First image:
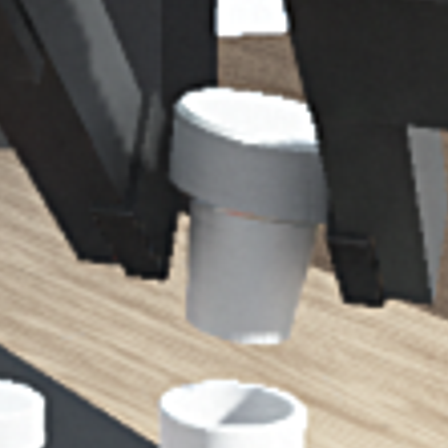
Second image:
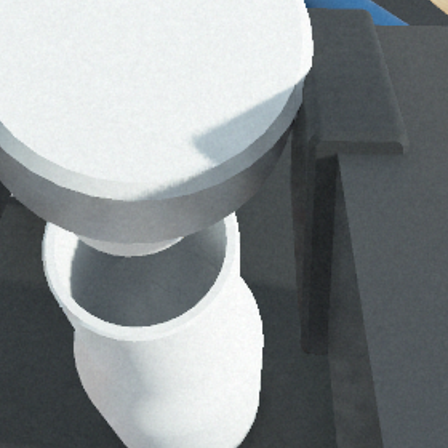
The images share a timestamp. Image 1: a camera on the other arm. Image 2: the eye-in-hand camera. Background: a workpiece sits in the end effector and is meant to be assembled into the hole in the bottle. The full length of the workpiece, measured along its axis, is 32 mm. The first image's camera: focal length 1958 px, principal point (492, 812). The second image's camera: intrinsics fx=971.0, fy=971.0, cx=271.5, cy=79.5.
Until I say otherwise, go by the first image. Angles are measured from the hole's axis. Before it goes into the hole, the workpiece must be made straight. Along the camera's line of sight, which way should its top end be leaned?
Away from the camera
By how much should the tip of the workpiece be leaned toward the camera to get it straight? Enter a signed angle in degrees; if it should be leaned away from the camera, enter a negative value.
2°
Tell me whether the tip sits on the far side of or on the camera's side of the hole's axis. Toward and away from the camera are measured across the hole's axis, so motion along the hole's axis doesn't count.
far side
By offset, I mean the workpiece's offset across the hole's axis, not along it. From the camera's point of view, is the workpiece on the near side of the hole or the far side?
The far side.
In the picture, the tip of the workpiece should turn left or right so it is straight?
right
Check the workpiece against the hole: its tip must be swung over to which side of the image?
Right
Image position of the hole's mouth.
(232, 404)
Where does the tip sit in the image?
(238, 324)
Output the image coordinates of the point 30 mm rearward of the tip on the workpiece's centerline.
(267, 133)
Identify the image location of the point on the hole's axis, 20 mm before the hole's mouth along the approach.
(236, 280)
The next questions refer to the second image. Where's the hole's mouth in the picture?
(141, 241)
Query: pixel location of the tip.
(132, 181)
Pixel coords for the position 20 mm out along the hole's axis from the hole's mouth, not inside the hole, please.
(121, 174)
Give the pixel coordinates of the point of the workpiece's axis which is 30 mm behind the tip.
(138, 42)
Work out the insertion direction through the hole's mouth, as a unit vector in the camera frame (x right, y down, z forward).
[-0.03, 0.47, 0.88]
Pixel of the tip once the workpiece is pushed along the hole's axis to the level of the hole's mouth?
(142, 221)
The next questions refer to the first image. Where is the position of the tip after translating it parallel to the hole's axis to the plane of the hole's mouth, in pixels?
(236, 400)
